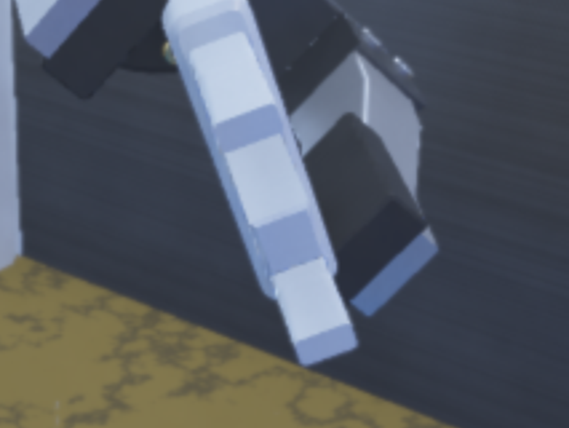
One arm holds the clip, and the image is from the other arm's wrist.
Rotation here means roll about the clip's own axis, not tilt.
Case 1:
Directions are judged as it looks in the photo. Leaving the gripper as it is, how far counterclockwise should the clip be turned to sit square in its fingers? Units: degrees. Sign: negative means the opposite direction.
28
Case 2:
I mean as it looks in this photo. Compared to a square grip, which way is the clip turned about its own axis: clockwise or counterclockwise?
Clockwise
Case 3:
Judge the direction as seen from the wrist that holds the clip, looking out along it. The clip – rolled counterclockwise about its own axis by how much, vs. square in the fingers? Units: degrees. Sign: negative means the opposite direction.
28
